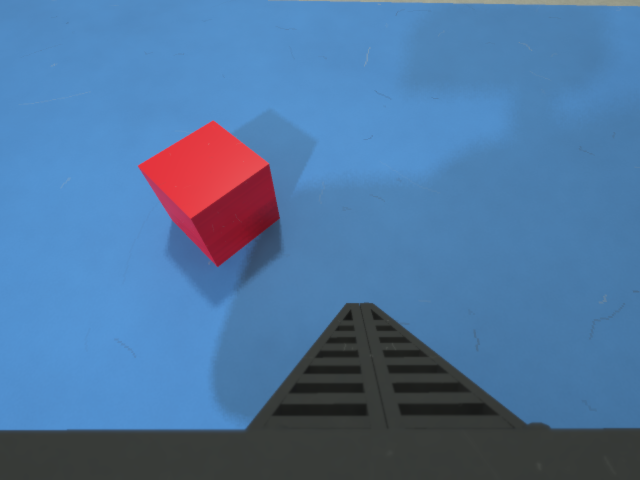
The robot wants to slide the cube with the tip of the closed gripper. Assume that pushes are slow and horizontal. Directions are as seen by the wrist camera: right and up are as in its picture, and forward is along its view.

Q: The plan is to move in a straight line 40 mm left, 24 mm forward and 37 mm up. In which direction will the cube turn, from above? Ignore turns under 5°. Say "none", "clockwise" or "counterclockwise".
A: counterclockwise

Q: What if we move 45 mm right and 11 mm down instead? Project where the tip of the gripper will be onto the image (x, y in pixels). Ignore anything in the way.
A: [504, 353]
